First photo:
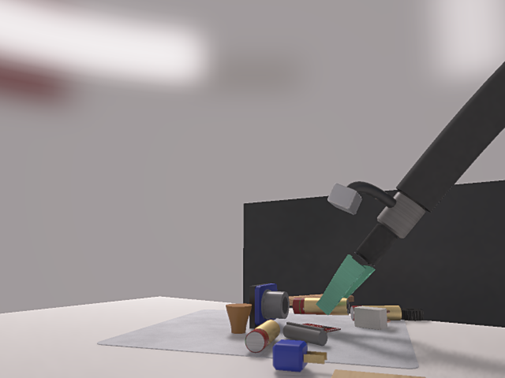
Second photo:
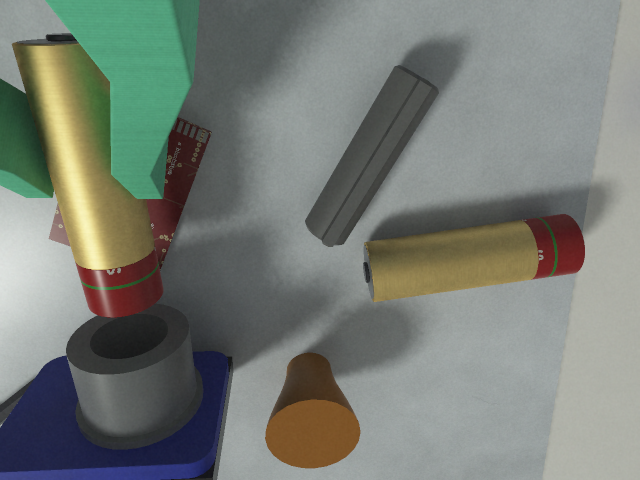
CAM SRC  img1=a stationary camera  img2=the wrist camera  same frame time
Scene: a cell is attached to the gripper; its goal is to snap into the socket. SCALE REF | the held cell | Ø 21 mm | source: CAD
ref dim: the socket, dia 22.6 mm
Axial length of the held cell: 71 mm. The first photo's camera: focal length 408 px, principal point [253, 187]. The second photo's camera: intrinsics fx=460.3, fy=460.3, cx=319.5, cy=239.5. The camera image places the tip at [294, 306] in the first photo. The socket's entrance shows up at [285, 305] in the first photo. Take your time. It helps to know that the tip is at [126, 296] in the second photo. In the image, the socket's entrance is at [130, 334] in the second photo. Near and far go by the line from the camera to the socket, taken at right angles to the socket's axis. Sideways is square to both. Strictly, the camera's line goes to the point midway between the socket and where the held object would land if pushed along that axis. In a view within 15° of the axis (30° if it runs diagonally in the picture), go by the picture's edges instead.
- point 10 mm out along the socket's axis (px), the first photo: [292, 305]
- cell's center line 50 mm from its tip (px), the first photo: [332, 306]
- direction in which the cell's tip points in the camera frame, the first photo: [-0.92, 0.09, 0.37]
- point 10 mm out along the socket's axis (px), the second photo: [124, 307]
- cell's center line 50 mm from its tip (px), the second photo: [86, 128]
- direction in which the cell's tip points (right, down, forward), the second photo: [0.01, 0.89, 0.46]
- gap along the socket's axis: 0.0138 m
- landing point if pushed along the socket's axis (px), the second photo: [134, 334]
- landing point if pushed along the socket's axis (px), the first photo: [284, 305]

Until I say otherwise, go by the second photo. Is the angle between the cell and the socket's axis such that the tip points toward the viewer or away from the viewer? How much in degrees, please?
away, 1°

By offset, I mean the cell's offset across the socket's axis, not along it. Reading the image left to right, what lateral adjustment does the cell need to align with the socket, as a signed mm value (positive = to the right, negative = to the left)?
-1.2 mm

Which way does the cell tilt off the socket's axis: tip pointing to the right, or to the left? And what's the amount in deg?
right, 2°

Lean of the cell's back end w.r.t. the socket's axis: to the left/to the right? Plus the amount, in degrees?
left, 2°
